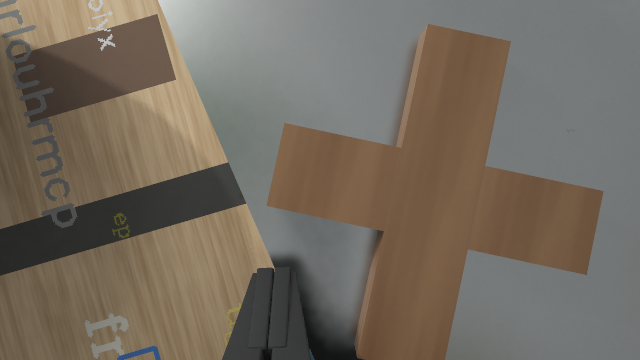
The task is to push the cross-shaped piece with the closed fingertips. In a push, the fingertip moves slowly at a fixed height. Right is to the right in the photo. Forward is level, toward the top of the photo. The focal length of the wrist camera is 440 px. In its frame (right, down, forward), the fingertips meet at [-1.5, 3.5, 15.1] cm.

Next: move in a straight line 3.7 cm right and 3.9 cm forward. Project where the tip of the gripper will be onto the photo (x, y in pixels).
[384, 167]

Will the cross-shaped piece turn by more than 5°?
Yes.

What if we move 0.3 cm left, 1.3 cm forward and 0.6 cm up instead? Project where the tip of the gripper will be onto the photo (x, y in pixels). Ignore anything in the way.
[266, 247]
